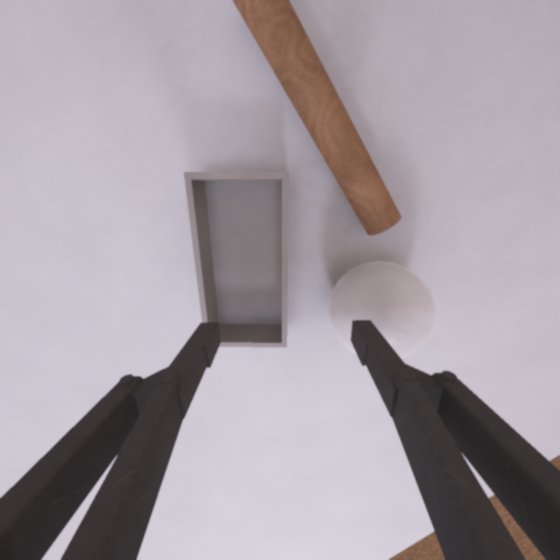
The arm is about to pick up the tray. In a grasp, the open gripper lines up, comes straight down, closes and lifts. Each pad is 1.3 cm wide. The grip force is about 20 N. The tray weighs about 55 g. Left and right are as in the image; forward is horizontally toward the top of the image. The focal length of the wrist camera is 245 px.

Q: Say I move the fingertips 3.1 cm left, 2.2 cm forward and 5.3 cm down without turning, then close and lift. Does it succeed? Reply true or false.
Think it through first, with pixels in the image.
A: Open fingertips: [191, 266] and [291, 264]
Their height above the table: 1.8 cm
Way in: clear.
The fingers overlap it by 1.3 cm from their tips.
Width at the pads: 6.2 cm
Once gripped, the pads press on it head-on.
Weight: about 55 g
Center of mass: [245, 262], 0.1 cm horizontally from the middle of where it's gripped
The pads can hold that.
Answer: true
